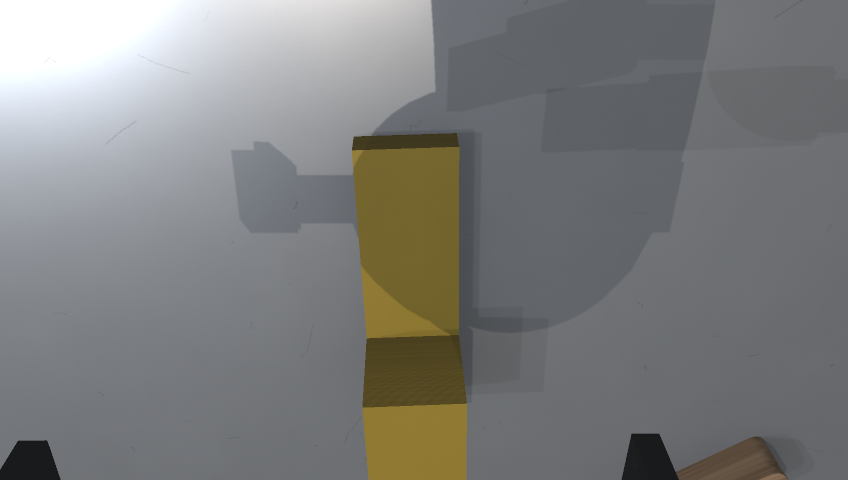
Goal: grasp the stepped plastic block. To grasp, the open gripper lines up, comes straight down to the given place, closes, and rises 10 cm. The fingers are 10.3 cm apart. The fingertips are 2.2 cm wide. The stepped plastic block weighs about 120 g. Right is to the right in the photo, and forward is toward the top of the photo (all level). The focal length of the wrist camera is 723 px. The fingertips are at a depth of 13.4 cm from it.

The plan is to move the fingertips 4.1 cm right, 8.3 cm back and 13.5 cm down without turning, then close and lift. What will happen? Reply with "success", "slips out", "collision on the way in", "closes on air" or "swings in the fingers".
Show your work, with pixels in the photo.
Open fingertips: (351, 358) and (604, 356)
Their height above the table: 2.9 cm
Way in: clear.
The fingers overlap it by 2.6 cm from their tips.
Width at the pads: 4.0 cm
Once gripped, the pads press on it head-on.
Weight: about 120 g
Center of mass: (413, 345), 0.3 cm horizontally from the middle of where it's gripped
The pads can hold that.
Answer: success

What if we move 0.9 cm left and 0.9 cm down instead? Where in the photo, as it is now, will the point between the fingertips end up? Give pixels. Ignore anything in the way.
(305, 441)

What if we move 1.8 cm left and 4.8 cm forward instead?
(210, 255)

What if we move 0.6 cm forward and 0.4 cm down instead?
(345, 435)
